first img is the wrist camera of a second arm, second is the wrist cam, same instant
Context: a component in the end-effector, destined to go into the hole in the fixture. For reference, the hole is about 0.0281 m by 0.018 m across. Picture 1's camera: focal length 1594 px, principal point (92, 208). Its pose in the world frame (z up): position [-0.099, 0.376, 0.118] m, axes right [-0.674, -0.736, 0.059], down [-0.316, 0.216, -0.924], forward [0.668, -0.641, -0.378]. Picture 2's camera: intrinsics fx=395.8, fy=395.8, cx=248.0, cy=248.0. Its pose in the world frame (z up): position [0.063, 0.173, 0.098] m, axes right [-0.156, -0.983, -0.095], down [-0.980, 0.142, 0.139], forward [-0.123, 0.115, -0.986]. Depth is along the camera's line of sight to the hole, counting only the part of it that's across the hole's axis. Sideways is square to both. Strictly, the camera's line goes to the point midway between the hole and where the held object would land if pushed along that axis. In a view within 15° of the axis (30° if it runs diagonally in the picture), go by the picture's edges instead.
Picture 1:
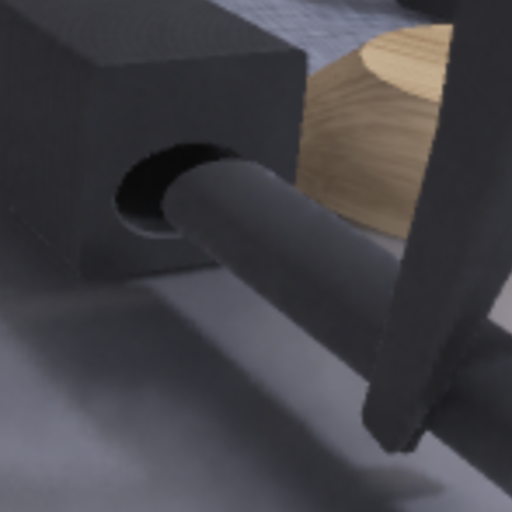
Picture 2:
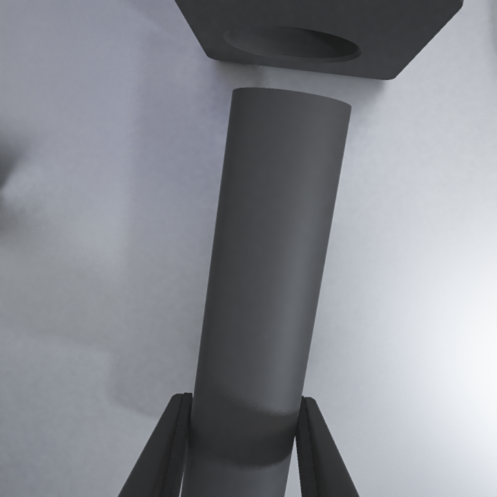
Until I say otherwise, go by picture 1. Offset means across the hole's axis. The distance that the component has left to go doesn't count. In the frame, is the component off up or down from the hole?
up
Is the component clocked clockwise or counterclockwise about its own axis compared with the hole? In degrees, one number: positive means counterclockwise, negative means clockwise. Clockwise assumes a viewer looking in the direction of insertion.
-5
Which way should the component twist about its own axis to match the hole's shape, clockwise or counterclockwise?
Counterclockwise
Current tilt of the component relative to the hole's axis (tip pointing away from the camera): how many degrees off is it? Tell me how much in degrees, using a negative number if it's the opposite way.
0
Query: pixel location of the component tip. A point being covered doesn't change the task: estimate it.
(222, 198)
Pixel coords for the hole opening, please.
(183, 190)
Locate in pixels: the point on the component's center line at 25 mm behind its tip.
(294, 251)
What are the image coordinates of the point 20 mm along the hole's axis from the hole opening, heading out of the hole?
(235, 230)
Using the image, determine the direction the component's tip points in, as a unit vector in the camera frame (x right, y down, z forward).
[-0.43, -0.37, 0.83]
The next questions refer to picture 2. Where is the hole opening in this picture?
(291, 46)
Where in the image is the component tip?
(291, 99)
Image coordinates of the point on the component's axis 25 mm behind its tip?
(274, 217)
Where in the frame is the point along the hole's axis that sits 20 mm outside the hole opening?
(277, 141)
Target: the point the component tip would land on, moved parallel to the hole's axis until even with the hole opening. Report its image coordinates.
(300, 42)
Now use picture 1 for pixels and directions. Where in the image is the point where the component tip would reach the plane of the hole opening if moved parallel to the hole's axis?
(192, 177)
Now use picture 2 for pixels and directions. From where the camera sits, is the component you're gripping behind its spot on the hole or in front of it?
In front
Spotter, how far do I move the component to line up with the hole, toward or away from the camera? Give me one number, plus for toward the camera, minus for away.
-3 mm
